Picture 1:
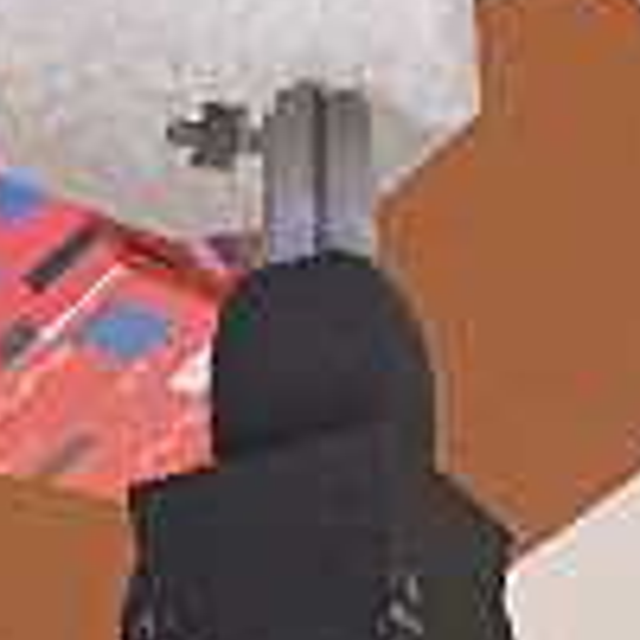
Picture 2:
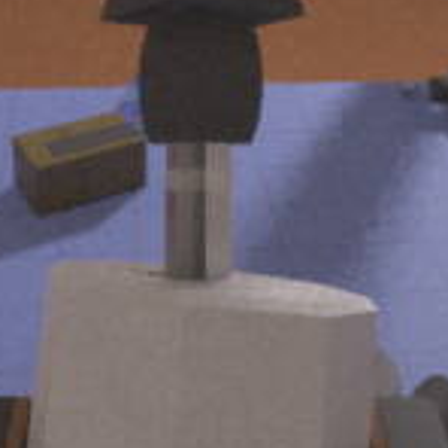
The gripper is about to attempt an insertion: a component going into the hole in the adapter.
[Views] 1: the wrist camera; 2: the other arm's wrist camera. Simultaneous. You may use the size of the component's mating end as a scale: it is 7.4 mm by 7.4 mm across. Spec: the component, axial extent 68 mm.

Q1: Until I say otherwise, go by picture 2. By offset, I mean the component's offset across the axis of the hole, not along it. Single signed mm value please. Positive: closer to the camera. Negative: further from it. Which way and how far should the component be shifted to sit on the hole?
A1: -7.0
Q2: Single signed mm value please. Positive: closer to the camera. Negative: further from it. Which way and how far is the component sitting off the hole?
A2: 7.0
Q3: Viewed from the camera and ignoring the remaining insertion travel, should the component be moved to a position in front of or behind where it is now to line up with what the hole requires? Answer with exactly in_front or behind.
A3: behind
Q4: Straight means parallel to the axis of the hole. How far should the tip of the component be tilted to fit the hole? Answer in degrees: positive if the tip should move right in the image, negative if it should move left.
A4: -5.6°
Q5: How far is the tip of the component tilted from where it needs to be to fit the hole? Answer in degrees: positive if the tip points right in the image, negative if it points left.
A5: +5.6°
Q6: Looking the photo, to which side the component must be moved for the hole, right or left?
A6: Left
